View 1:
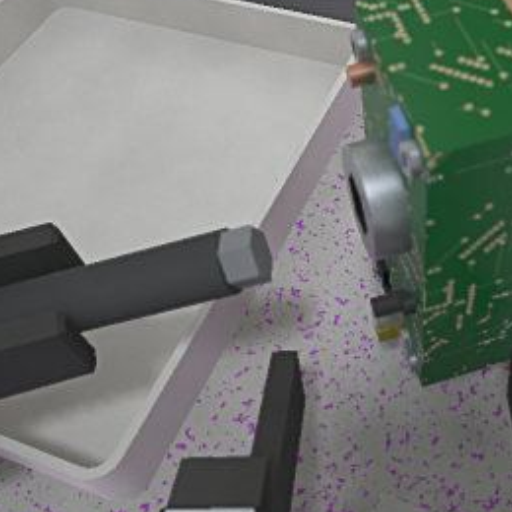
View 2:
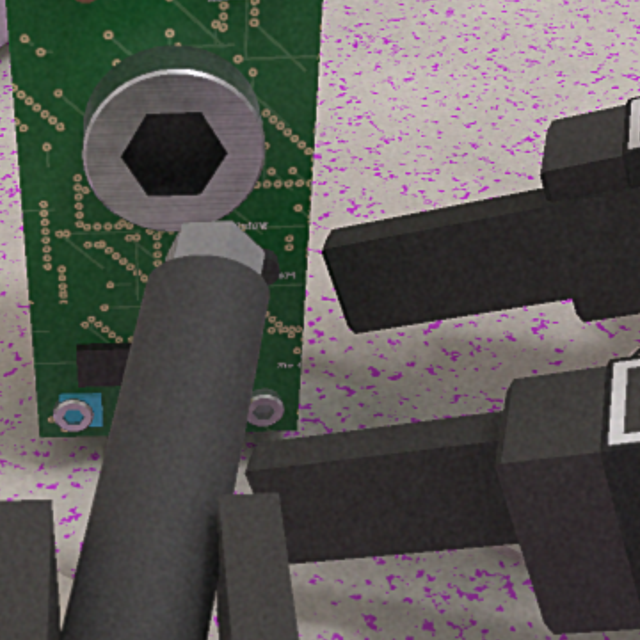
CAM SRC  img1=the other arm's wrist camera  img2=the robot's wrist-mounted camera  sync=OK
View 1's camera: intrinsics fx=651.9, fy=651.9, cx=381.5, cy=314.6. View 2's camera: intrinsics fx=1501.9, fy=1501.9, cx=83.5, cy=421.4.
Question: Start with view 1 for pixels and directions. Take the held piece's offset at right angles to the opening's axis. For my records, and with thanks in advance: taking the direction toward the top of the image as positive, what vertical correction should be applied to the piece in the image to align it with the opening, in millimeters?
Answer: +4 mm
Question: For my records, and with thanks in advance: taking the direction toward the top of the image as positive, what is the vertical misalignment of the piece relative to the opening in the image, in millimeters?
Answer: -4 mm
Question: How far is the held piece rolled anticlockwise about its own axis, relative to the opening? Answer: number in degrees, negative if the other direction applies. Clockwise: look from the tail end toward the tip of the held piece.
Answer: 11
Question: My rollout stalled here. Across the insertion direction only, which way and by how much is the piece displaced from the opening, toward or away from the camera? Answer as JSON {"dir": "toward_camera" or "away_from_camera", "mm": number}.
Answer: {"dir": "toward_camera", "mm": 1}
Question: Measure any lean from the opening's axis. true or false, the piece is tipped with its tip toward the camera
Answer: true
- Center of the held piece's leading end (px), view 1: [261, 253]
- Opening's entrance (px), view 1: [357, 204]
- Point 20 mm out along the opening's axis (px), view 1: [258, 231]
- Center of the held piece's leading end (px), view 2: [215, 251]
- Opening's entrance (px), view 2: [174, 155]
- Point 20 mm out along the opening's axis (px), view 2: [180, 238]
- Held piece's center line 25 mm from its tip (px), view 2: [180, 418]
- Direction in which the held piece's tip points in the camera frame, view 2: [0.20, -0.78, 0.58]
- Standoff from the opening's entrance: 21 mm
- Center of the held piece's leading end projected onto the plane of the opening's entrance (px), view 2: [206, 165]
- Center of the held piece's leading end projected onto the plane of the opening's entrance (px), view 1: [364, 225]
